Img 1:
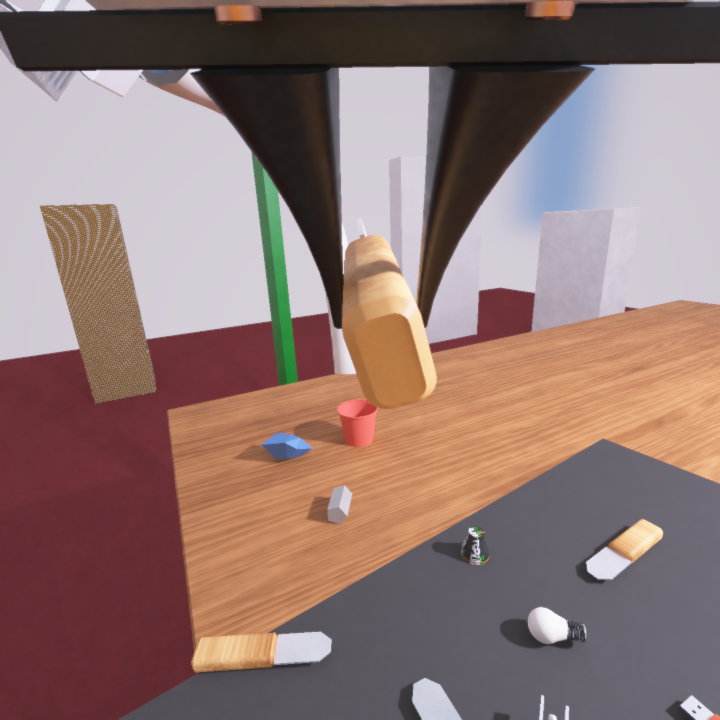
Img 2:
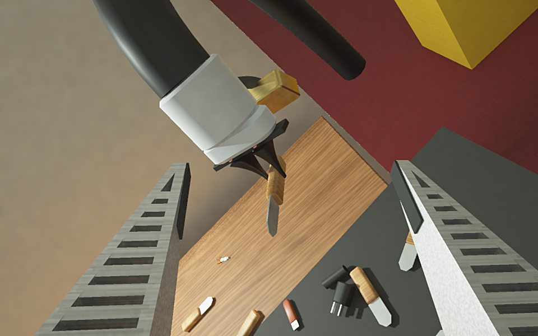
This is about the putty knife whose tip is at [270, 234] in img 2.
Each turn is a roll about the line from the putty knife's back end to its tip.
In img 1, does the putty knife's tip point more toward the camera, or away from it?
away
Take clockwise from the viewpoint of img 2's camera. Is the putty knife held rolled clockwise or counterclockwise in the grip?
clockwise
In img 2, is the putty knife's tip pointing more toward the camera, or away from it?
toward
